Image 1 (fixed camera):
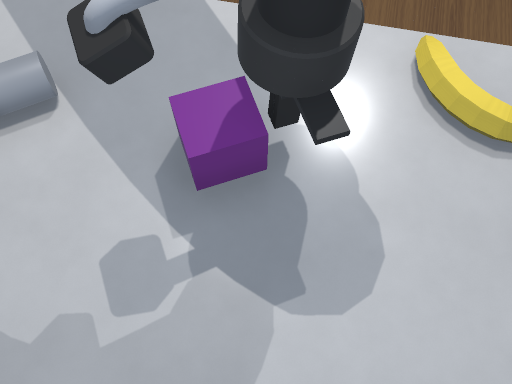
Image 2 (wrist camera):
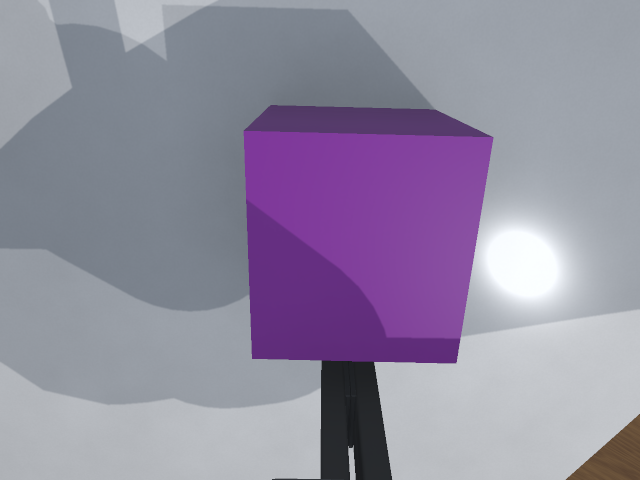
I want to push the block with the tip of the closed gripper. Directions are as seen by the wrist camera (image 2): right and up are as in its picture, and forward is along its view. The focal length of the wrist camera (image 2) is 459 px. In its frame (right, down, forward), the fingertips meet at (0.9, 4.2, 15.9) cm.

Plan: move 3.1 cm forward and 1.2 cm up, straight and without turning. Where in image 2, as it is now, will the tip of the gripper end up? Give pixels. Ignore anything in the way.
(341, 311)

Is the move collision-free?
No.

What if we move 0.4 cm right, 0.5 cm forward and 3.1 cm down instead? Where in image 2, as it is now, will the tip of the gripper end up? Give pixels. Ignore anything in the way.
(355, 444)
